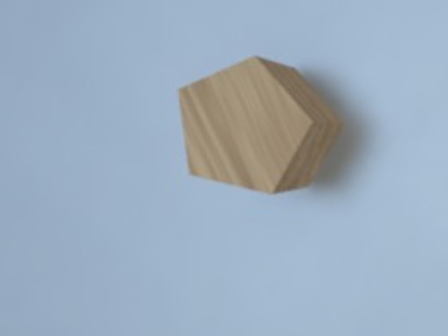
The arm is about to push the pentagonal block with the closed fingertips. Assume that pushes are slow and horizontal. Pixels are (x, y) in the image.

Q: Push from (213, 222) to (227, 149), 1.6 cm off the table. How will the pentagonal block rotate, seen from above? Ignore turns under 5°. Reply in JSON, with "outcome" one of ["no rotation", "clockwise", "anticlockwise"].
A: {"outcome": "clockwise"}
